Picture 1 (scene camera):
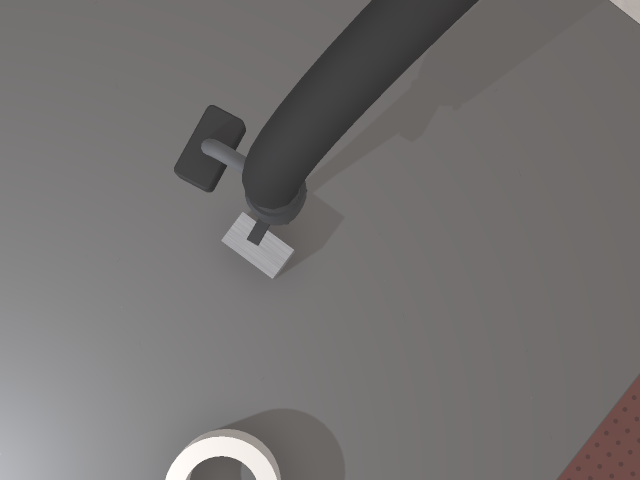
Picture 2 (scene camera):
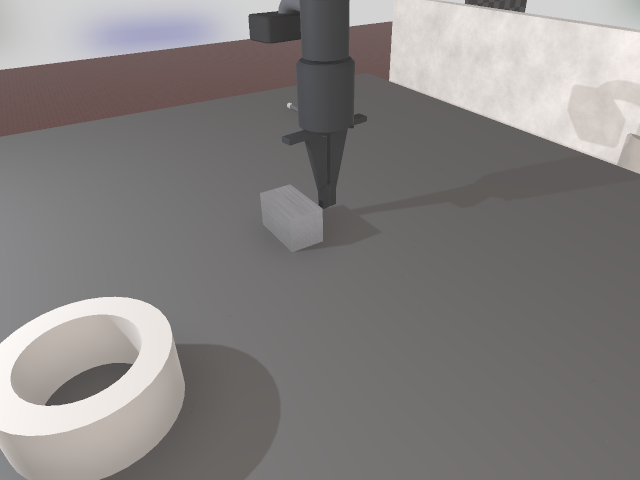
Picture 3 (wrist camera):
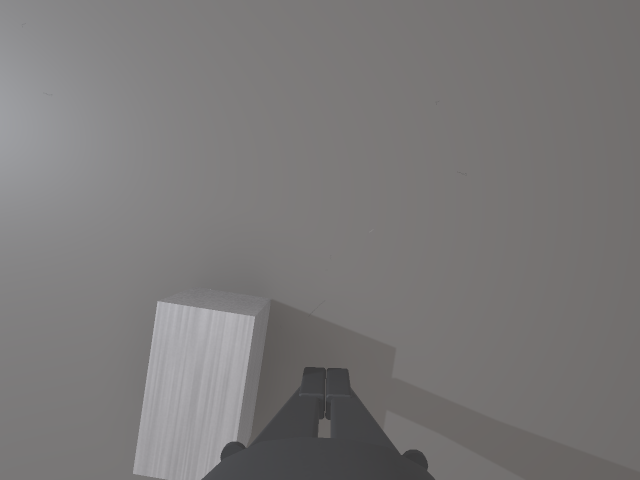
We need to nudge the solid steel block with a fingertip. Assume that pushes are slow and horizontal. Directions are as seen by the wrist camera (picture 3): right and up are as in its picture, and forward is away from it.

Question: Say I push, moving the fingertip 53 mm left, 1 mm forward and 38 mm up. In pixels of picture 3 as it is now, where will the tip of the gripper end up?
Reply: (201, 287)

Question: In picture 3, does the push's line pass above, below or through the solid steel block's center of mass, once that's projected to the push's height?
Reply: Above it

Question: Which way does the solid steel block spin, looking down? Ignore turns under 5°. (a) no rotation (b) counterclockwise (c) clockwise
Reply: b
